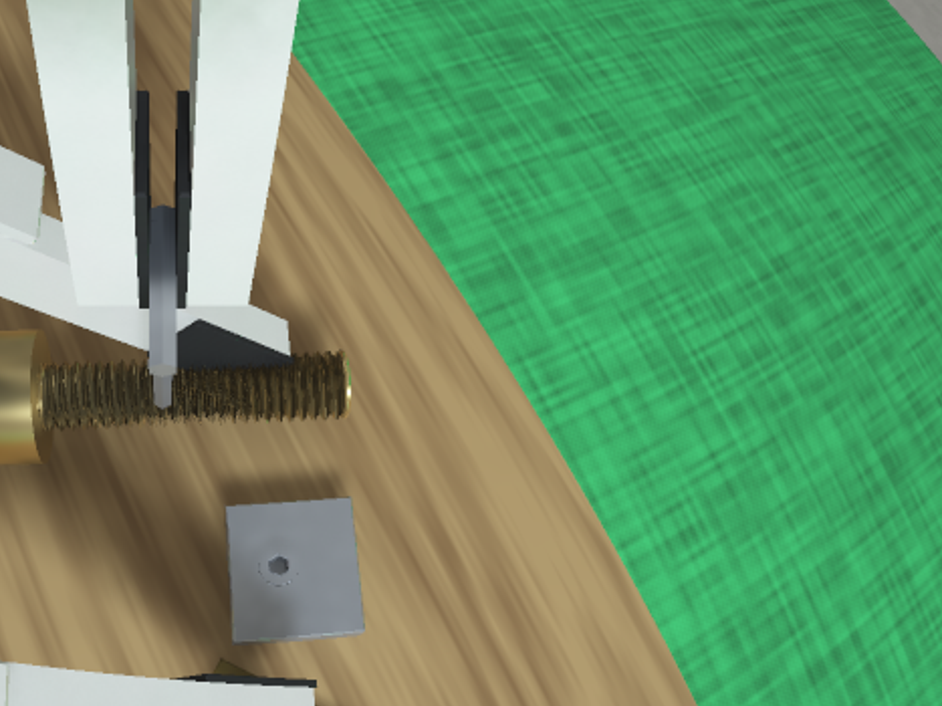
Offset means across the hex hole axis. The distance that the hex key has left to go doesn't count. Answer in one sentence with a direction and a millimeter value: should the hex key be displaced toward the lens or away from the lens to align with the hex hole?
It should be displaced 38 mm toward the lens.

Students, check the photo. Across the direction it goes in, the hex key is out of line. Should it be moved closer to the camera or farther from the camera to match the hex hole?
Closer

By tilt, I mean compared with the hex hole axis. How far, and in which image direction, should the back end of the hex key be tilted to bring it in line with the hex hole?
3° to the left

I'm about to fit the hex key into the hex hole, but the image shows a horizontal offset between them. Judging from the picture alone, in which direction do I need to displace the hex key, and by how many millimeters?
Right, 33 mm.

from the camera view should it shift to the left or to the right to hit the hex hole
to the right
